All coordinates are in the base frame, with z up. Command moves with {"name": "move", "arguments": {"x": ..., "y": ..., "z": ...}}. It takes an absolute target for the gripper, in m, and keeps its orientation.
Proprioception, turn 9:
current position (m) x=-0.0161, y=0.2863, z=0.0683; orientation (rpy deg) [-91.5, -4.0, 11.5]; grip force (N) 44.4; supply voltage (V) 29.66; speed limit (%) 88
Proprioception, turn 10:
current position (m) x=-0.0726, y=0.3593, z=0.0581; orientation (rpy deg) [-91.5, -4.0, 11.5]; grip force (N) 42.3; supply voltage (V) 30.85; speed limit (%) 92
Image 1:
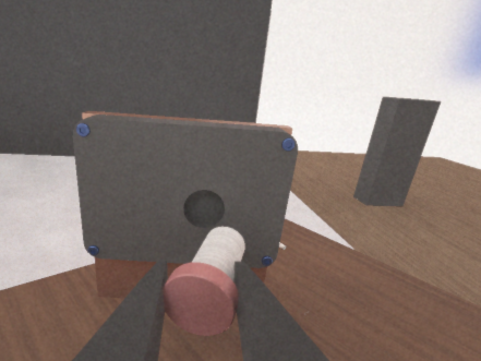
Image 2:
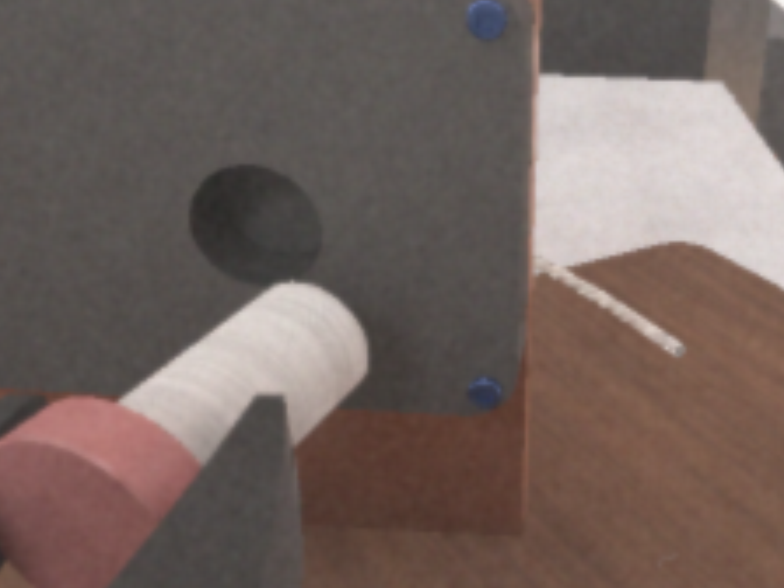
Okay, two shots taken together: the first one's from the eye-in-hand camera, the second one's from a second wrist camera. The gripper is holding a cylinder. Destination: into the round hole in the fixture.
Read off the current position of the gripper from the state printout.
x=-0.0726, y=0.3593, z=0.0581
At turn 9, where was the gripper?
x=-0.0161, y=0.2863, z=0.0683
